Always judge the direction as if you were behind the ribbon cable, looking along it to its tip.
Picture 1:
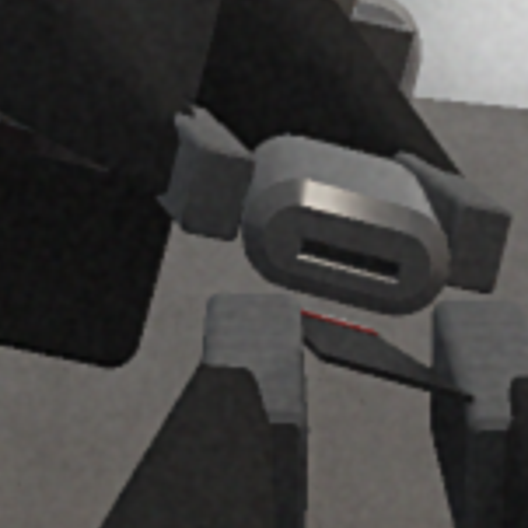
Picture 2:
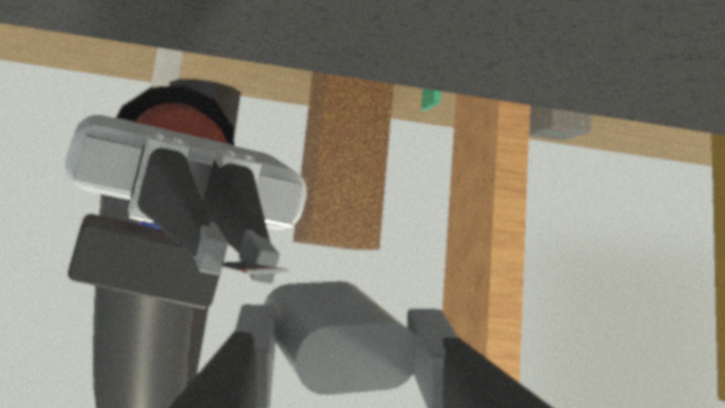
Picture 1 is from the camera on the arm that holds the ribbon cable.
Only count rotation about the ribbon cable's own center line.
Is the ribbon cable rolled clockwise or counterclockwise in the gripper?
clockwise

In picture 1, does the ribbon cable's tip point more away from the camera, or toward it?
away
